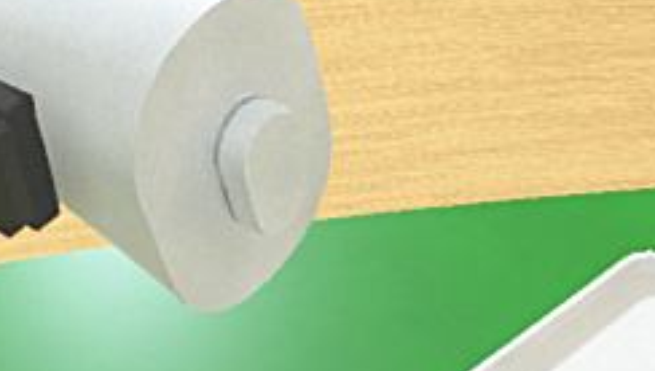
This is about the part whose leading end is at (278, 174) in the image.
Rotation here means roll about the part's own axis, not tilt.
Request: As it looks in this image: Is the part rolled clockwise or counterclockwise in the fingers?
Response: counterclockwise
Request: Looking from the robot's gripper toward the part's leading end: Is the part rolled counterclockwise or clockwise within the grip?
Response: clockwise
